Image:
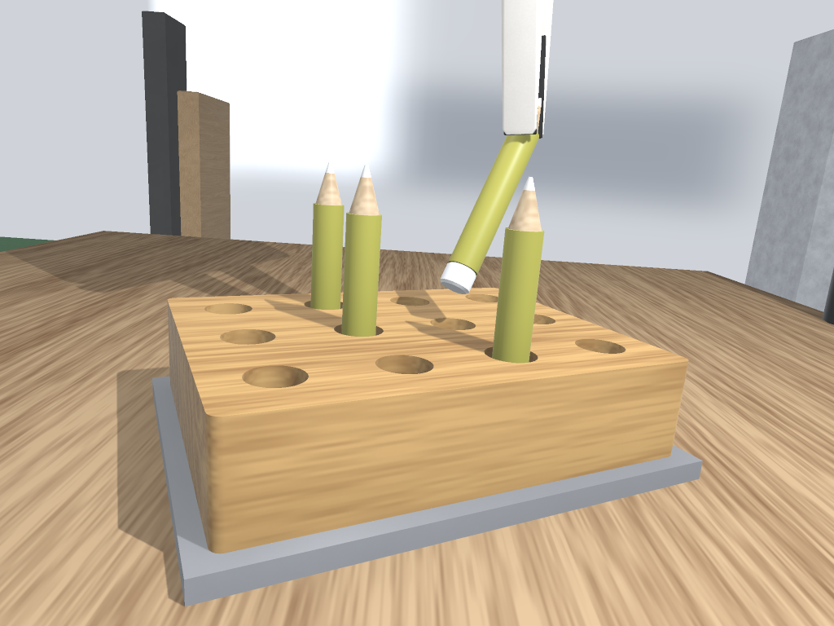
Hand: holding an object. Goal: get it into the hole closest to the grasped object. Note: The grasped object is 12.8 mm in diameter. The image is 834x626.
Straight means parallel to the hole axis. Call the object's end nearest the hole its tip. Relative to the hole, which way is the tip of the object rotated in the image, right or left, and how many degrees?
Left, 19 degrees
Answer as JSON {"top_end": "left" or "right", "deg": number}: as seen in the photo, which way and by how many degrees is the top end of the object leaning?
{"top_end": "right", "deg": 19}
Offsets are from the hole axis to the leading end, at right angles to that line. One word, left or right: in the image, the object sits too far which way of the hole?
left
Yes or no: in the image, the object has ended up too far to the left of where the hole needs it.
Yes
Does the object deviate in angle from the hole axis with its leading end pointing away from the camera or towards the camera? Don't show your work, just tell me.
towards
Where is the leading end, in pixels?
x=453, y=288
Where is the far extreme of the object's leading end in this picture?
x=451, y=290
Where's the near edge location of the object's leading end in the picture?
x=455, y=285
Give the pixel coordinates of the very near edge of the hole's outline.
x=452, y=329
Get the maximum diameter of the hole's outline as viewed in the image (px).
45
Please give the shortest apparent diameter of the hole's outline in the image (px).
11
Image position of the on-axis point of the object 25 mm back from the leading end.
x=478, y=233
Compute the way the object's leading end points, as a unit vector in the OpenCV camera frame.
[-0.42, 0.89, -0.16]
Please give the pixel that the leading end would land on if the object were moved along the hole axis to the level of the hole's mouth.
x=450, y=323
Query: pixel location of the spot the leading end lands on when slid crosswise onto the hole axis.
x=456, y=288
